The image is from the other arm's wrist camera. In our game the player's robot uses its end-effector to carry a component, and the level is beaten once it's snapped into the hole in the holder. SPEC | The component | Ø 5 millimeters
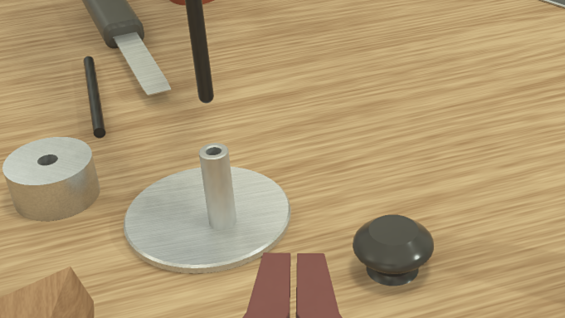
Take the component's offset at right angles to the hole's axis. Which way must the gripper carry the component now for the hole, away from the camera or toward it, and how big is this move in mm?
Toward the camera, 3 mm.

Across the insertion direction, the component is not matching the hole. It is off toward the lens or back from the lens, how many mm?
Back from the lens, 3 mm.
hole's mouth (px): [213, 150]
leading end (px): [206, 102]
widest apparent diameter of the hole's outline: 16 px
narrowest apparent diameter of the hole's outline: 9 px
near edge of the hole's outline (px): [214, 154]
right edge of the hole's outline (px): [221, 149]
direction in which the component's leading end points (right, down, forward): [0.04, 0.79, 0.61]
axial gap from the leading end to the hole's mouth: 16 mm
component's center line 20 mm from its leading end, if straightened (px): [199, 44]
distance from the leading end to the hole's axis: 3 mm
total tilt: 0 degrees
